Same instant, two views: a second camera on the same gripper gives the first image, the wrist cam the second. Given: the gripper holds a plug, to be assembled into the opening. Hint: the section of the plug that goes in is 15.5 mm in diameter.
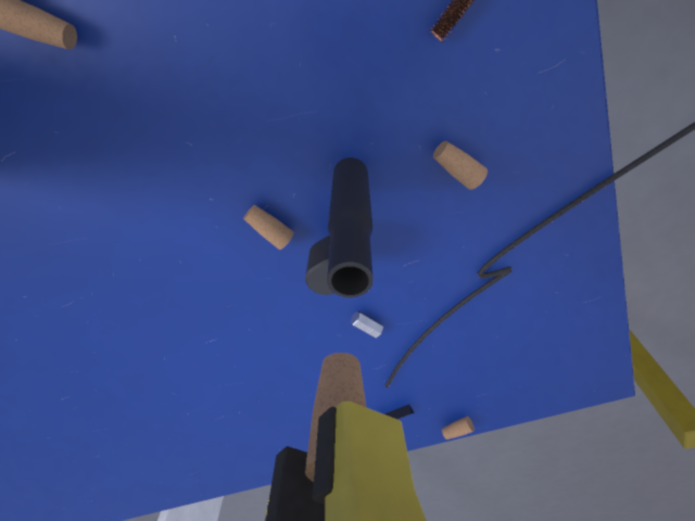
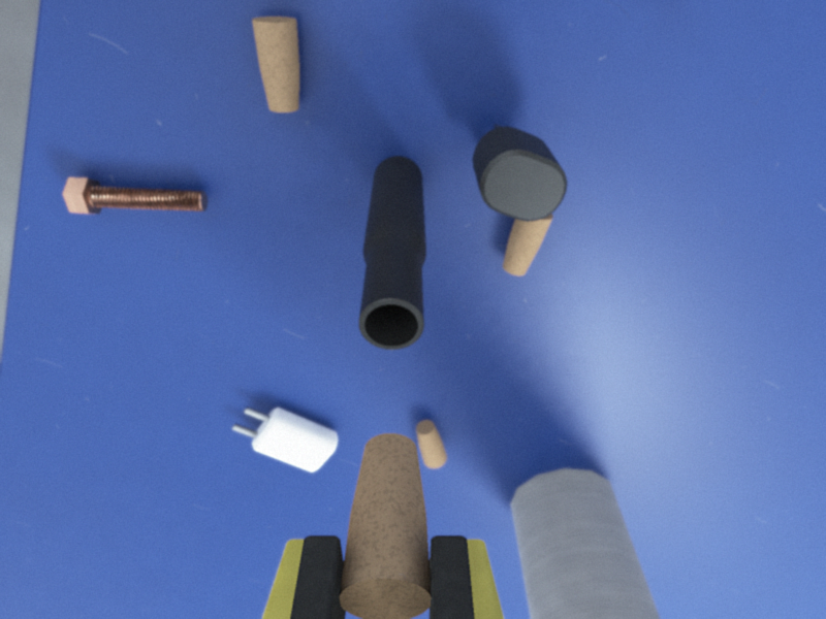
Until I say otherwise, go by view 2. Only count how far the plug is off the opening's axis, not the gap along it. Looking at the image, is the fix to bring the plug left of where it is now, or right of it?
The fix is to bring it left.
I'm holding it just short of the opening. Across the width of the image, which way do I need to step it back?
To the left.
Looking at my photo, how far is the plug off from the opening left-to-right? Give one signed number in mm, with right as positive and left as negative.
+1.2 mm
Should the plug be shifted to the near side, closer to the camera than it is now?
Yes
